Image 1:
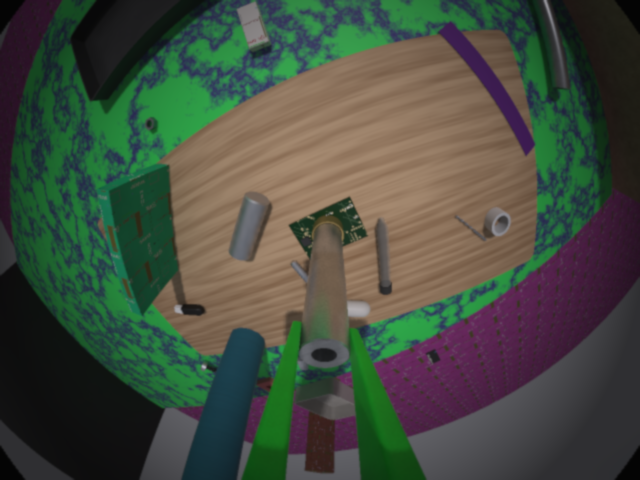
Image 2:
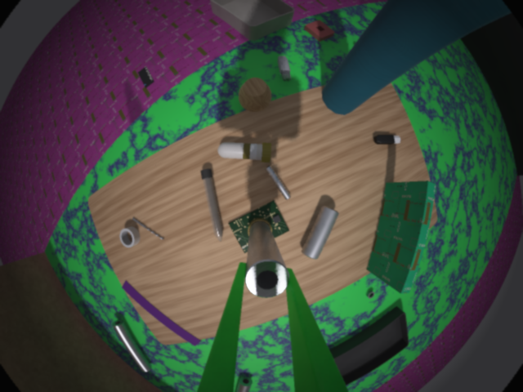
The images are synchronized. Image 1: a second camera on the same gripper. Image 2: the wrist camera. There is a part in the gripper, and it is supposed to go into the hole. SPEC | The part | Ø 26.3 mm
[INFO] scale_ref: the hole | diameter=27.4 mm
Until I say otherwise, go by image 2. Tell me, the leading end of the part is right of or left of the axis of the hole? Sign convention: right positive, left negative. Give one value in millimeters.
0.1

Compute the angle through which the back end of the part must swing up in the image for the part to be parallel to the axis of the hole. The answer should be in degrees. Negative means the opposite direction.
1
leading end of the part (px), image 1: x=327, y=236
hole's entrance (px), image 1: x=327, y=236
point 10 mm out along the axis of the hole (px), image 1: x=327, y=241
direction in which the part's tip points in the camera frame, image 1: [0.04, -0.46, 0.88]
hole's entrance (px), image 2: x=260, y=231
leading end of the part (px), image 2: x=260, y=231
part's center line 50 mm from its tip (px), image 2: x=261, y=242
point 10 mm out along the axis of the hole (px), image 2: x=260, y=233
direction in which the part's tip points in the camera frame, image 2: [-0.04, -0.04, 1.00]
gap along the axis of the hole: 0.3 mm
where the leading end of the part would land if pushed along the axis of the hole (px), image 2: x=260, y=231
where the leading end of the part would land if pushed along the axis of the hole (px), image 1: x=327, y=236

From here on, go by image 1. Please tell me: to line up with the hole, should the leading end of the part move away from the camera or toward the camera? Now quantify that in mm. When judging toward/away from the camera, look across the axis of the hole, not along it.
away, 0.1 mm
